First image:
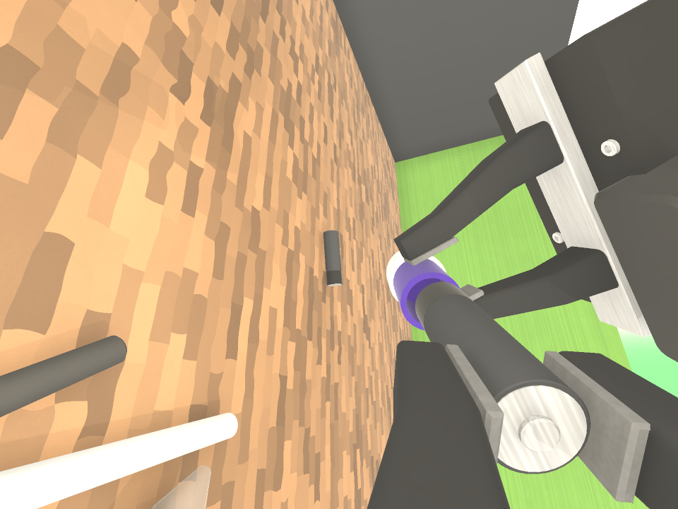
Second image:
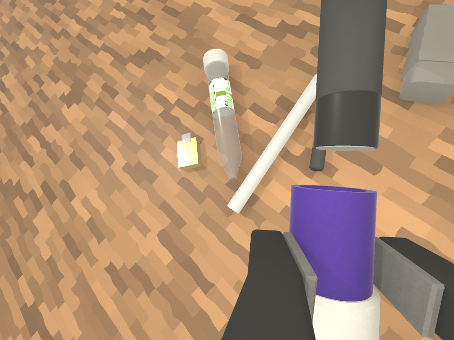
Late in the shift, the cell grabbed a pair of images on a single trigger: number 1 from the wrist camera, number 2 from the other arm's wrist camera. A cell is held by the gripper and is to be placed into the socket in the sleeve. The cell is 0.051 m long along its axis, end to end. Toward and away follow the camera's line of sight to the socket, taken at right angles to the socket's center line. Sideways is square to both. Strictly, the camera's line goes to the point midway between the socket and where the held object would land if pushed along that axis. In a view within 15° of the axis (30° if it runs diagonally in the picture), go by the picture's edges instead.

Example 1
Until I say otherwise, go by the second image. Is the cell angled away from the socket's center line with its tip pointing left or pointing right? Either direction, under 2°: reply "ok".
ok
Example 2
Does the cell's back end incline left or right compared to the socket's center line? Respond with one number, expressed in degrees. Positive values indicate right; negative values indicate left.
1
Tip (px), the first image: (440, 305)
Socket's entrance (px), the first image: (431, 302)
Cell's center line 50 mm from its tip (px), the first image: (536, 430)
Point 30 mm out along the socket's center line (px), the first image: (460, 346)
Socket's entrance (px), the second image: (330, 188)
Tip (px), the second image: (343, 148)
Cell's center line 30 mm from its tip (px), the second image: (350, 29)
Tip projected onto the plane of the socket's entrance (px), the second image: (341, 189)
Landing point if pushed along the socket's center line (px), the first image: (432, 294)
